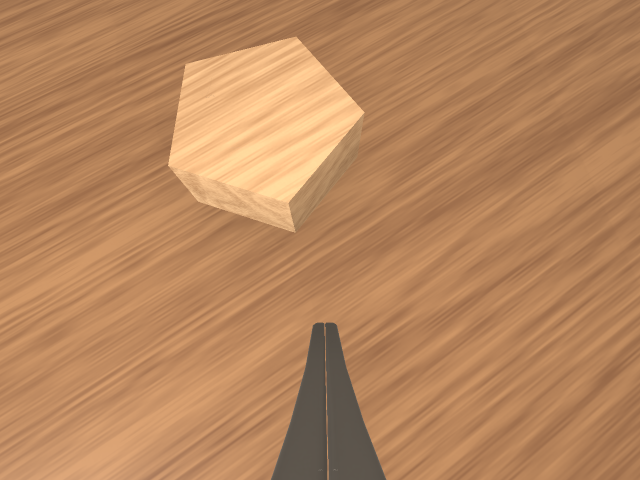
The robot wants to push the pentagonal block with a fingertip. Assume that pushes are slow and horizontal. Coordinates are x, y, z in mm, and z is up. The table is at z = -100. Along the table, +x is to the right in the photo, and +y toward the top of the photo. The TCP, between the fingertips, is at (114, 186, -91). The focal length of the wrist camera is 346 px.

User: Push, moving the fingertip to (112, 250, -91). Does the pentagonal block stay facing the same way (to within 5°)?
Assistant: No
